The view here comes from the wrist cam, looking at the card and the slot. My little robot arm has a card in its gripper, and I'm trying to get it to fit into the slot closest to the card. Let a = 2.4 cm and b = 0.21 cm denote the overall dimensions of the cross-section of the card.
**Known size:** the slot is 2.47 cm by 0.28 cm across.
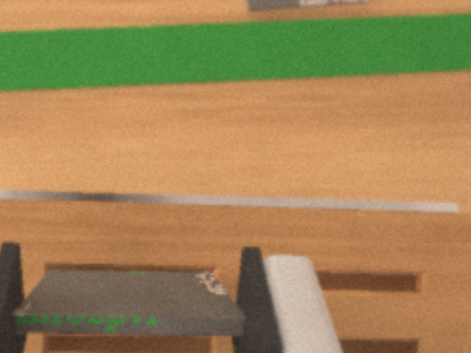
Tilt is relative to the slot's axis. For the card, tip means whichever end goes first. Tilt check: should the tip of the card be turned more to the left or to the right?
left

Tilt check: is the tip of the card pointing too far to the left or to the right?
right

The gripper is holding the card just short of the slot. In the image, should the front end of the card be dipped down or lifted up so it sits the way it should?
down

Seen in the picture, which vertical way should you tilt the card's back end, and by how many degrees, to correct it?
Up, 2°

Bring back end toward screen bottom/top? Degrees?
Toward screen top, 2°
